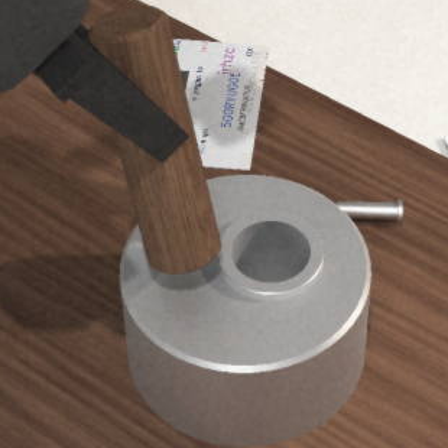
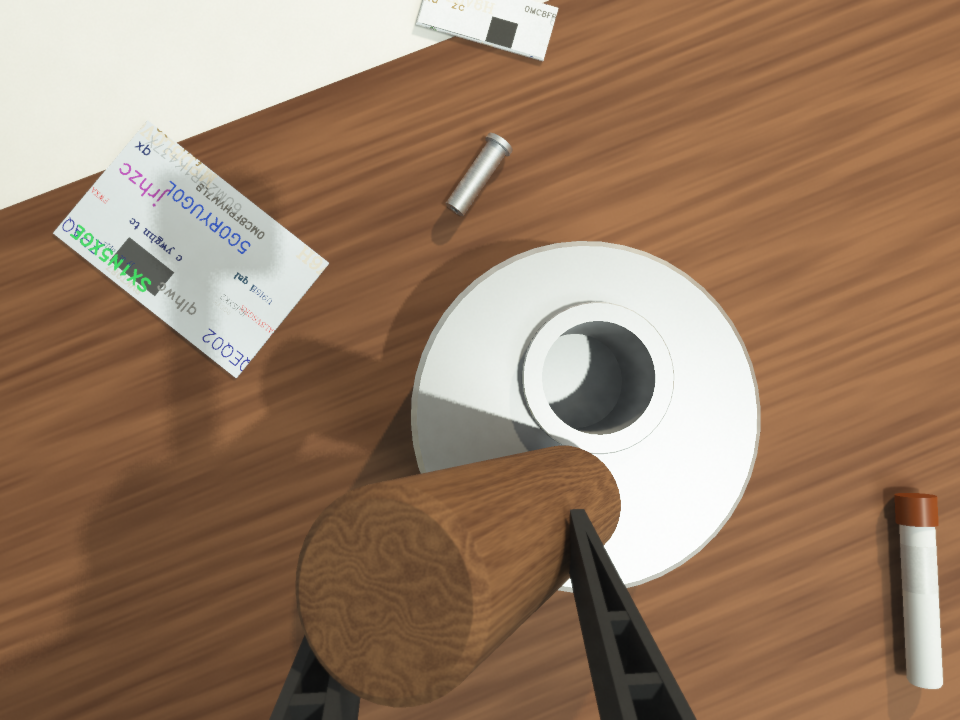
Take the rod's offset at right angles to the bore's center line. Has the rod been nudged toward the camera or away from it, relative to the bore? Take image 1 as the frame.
Toward it
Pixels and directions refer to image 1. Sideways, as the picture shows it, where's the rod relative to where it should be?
Too far left
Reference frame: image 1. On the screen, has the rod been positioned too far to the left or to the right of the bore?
It has been positioned too far to the left.
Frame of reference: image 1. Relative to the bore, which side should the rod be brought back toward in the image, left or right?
Right
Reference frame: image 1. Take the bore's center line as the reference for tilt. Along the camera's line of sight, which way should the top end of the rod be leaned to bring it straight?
Toward the camera
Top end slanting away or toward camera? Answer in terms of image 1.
away
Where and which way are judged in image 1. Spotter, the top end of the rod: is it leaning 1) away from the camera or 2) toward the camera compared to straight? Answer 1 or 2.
1
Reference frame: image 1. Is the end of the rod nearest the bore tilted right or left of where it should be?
right
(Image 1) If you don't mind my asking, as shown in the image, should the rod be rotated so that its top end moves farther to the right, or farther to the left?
Its top end should move 10° farther to the right.
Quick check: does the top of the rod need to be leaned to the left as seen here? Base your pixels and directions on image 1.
No.
